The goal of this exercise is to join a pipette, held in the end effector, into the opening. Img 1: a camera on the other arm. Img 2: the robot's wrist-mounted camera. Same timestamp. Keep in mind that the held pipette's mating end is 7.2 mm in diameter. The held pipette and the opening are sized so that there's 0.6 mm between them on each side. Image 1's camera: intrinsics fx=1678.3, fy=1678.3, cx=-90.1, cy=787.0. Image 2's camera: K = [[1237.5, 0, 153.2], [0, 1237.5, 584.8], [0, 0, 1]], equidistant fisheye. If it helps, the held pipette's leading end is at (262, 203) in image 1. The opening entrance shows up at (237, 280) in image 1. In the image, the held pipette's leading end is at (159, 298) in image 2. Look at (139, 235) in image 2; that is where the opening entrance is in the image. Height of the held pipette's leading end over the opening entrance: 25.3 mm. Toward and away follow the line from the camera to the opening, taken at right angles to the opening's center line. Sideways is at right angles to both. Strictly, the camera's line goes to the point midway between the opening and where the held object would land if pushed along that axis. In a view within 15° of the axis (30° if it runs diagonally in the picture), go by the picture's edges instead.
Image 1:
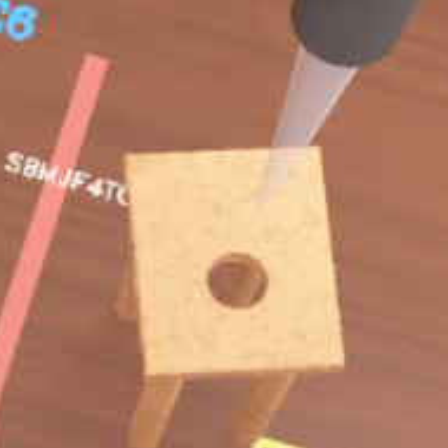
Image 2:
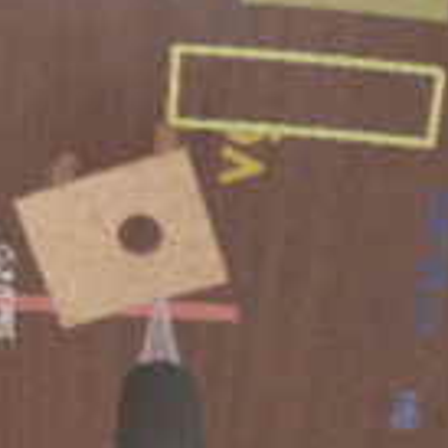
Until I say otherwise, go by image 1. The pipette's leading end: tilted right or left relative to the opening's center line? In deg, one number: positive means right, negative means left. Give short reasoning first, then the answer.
Leading end at (262, 203)
30 mm back along its center line: (331, 51)
If it were straight, that would be at (327, 48)
The difference has a component of 4.3 px right
At about 9.69 px/mm, that's 4.3 / 9.69 = 0.4 mm
Its back end leans asin(0.4 / 30) = 1° that way, so its leading end points left
Answer: -1
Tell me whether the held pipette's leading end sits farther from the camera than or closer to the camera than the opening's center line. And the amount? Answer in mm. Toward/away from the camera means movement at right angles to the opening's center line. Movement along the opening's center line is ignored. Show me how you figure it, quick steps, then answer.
Image 1: leading end at (262, 203), opening at (237, 280)
Image 2: leading end at (159, 298), opening at (139, 235)
Let g be the gap along the axis, d the offset away from image 1's camera, and s the offset to the right in image 1
s ≈ -0.9 mm
In image 1 it looks 9.2 mm out along the axis: 0.5 g + 0.86 d = 9.2
In image 2 it looks 3.9 mm across the axis (right is positive): -1.0 d + 0.09 s = 3.9
Solving: g = 25.2 mm, d = -4.0 mm
Answer: 4.0 mm closer
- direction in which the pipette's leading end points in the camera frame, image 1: [-0.03, 0.18, 0.98]
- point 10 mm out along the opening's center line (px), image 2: (138, 255)
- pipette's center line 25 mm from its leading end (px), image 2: (159, 363)
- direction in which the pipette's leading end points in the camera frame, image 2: [0.00, -0.59, 0.81]
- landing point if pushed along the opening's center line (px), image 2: (160, 243)
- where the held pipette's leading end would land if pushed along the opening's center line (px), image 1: (220, 303)
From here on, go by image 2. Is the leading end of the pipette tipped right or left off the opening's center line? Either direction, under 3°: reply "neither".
neither
